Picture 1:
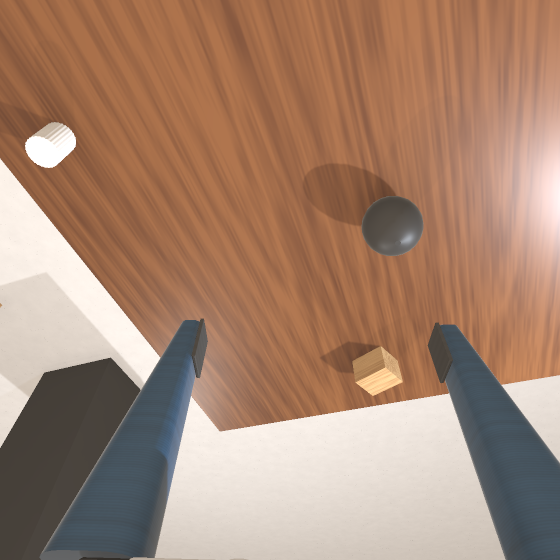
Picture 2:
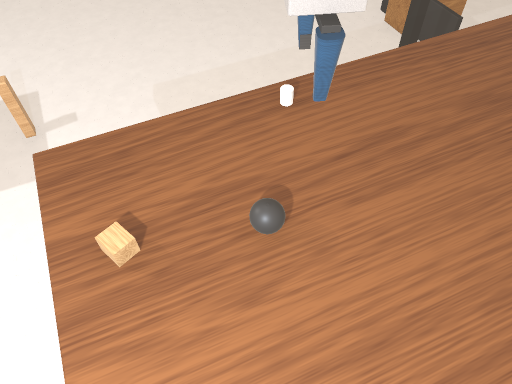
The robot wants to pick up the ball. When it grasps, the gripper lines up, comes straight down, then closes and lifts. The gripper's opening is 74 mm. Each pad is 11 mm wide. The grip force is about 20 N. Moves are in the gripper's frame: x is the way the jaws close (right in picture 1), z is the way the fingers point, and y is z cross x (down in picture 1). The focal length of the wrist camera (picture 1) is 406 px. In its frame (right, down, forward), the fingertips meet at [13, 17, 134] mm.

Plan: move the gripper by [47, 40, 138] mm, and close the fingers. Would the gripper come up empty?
No.
